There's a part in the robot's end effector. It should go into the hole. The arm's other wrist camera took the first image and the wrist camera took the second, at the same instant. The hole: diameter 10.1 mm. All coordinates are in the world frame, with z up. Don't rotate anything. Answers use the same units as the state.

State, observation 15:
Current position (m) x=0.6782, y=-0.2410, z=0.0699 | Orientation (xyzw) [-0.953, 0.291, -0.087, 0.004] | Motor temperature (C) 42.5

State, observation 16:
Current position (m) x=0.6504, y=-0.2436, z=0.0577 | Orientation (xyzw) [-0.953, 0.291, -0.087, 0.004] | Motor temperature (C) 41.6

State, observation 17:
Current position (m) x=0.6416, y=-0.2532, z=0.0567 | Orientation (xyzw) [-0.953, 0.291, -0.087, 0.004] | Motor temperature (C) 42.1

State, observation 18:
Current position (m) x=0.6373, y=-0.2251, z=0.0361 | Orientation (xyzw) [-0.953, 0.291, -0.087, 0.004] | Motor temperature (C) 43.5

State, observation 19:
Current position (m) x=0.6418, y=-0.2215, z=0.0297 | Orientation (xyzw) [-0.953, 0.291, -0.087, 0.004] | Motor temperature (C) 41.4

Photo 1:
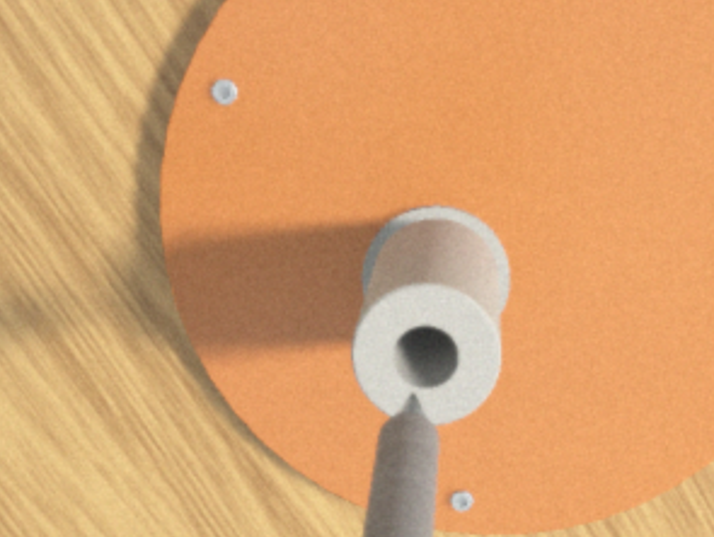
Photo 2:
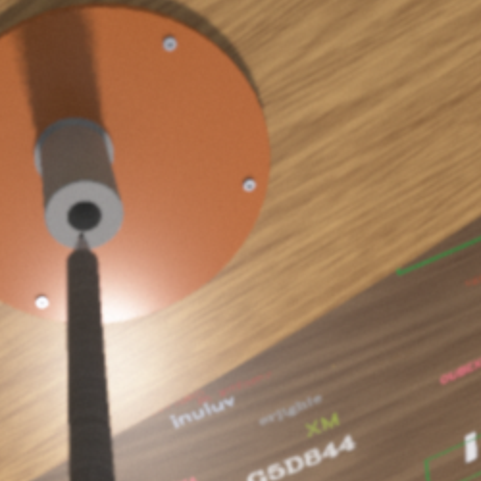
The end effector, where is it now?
x=0.6418, y=-0.2215, z=0.0297
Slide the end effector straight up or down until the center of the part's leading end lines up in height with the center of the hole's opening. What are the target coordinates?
x=0.6418, y=-0.2215, z=0.0177
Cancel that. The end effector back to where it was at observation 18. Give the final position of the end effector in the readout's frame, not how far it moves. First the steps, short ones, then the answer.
Now at x=0.6418, y=-0.2215, z=0.0297
Move by x=-0.0045, y=-0.0036, z=0.0064
x: 0.6418 - 0.0045 = 0.6373
y: -0.2215 - 0.0036 = -0.2251
z: 0.0297 + 0.0064 = 0.0361
Answer: x=0.6373, y=-0.2251, z=0.0361
